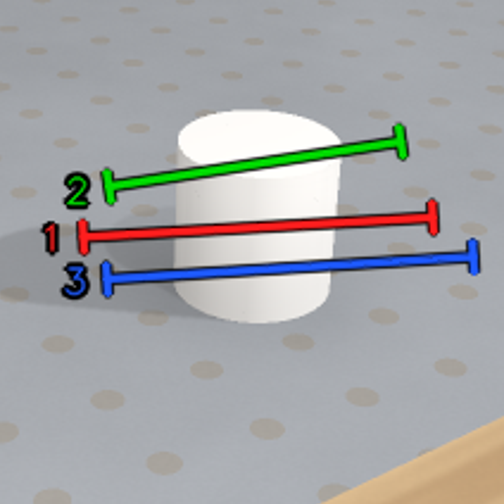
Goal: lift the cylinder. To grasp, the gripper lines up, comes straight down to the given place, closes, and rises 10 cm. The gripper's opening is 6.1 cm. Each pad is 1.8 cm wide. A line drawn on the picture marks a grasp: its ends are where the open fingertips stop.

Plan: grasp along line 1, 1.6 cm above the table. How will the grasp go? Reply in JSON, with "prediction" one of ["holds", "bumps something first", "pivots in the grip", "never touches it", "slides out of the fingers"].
{"prediction": "holds"}
